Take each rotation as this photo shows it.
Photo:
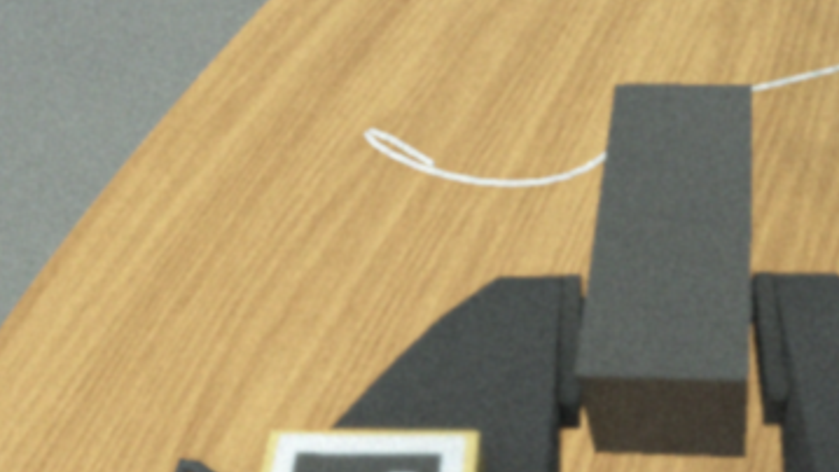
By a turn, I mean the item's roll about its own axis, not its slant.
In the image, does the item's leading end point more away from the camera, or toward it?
away

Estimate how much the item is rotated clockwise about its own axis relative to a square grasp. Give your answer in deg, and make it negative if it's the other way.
-4

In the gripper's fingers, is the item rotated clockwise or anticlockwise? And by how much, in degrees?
4 degrees anticlockwise
